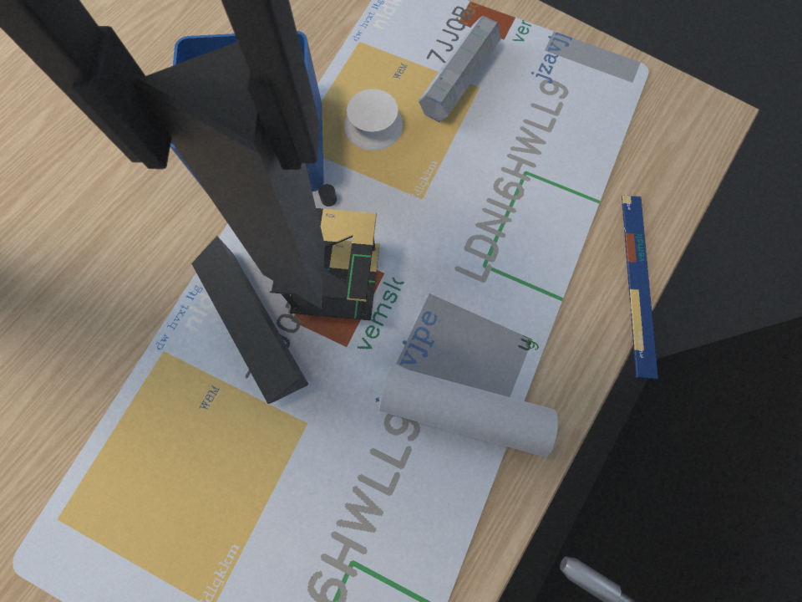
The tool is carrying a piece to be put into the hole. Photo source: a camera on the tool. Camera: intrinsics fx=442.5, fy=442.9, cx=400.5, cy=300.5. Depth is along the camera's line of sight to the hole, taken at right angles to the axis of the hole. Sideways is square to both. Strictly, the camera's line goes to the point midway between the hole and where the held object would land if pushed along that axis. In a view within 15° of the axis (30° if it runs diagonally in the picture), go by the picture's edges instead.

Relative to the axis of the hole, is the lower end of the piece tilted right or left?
Left
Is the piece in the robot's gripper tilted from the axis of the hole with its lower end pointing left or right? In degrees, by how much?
Left, 3 degrees
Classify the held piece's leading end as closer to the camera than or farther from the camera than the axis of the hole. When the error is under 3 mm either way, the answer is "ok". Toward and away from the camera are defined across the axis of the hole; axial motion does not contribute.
Closer
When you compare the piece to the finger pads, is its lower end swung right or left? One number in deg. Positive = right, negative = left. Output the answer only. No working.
-3
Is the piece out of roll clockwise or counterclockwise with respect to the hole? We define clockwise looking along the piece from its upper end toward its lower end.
Counterclockwise
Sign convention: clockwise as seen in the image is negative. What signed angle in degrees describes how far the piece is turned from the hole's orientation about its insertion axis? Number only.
5
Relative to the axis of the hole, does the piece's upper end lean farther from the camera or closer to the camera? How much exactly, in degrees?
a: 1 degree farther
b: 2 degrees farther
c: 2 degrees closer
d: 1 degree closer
c
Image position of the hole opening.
(334, 257)
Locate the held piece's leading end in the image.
(303, 276)
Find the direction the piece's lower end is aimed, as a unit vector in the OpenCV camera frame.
[-0.07, 0.28, 0.96]
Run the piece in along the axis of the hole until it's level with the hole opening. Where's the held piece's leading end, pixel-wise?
(326, 315)
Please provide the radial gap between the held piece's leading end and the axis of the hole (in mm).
44.4 mm
